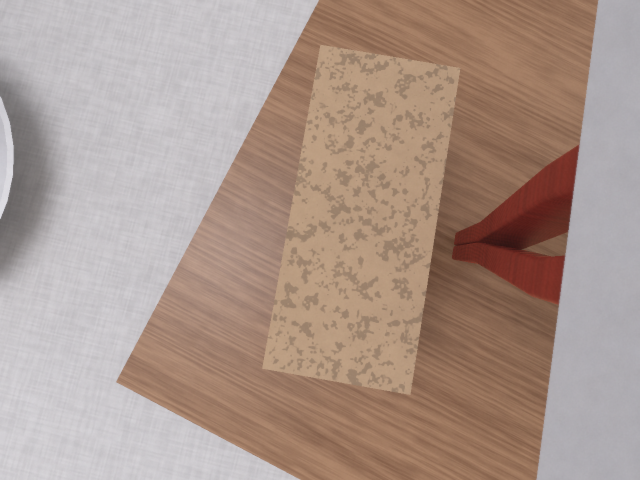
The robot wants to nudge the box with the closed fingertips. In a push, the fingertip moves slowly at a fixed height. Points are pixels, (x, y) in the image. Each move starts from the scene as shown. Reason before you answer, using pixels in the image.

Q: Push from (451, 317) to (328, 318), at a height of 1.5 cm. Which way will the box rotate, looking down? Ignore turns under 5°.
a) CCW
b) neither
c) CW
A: Center of mass: (355, 224)
Looking along the push, its line passes 4.2 cm left of the center of mass.
Pushing on the left turns it clockwise.
Answer: c

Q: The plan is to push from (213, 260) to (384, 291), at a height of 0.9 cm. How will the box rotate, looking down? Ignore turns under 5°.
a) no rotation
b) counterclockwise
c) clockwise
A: Center of mass: (355, 224)
Looking along the push, its line passes 2.7 cm right of the center of mass.
Pushing on the right turns it counterclockwise.
Answer: b

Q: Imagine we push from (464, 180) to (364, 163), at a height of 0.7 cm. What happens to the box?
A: Center of mass: (355, 224)
Looking along the push, its line passes 3.4 cm right of the center of mass.
Pushing on the right turns it counterclockwise.
Answer: It slides, and turns counterclockwise by about 30° (seen from above).
